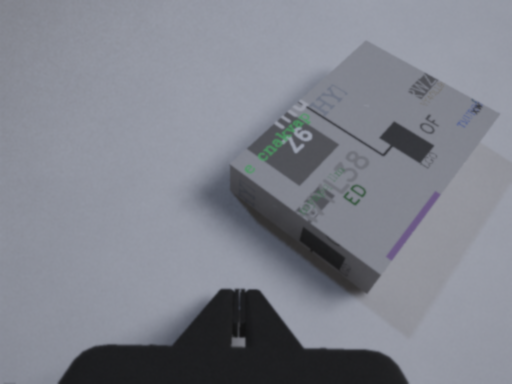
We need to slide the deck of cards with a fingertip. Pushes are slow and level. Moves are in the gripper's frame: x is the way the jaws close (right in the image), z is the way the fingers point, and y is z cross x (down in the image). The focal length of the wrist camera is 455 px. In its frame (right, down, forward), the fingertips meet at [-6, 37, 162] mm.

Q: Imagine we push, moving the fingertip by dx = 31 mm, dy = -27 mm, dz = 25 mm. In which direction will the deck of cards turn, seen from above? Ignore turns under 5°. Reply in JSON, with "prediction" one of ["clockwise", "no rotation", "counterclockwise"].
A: {"prediction": "no rotation"}
